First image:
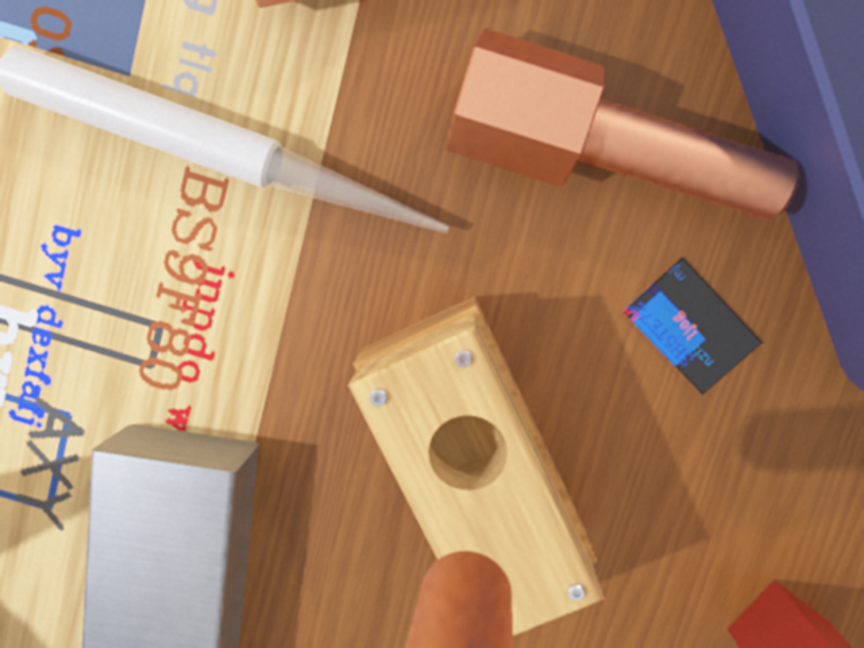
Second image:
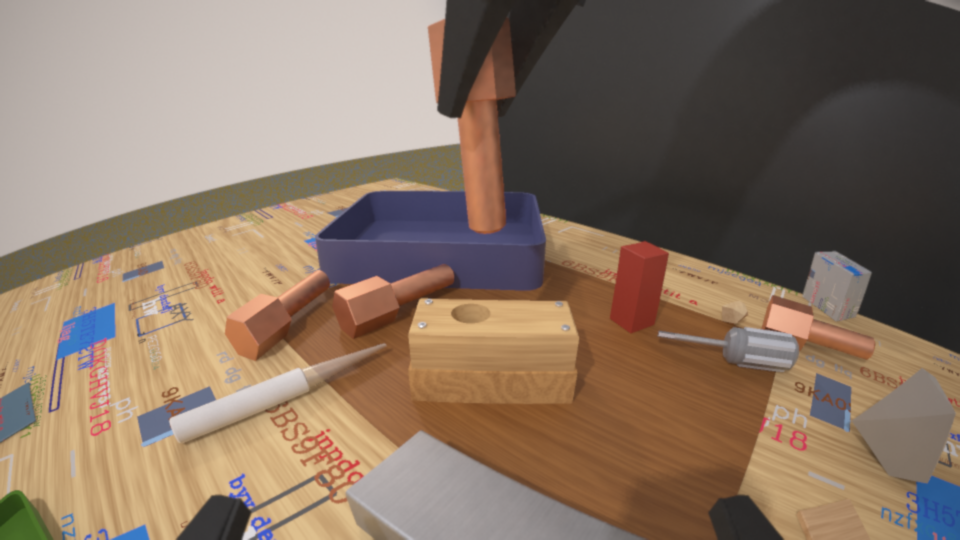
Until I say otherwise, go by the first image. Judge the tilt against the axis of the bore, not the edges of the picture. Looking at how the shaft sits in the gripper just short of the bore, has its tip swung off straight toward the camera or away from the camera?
Its tip has swung 5° away from the camera.

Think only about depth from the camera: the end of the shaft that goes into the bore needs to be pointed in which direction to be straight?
Toward the camera

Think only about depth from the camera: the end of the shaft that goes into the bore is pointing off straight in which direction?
Away from the camera

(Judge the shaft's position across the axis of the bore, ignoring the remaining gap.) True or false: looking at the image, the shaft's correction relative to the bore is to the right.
True

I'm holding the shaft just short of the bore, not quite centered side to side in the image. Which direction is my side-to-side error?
Leftward.

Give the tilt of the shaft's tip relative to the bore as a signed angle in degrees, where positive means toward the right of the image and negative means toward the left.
+4°

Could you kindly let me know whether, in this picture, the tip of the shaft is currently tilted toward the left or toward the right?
The tip is tilted toward the right.

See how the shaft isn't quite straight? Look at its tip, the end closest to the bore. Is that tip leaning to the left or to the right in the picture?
Right

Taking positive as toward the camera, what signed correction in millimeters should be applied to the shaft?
+8.4 mm
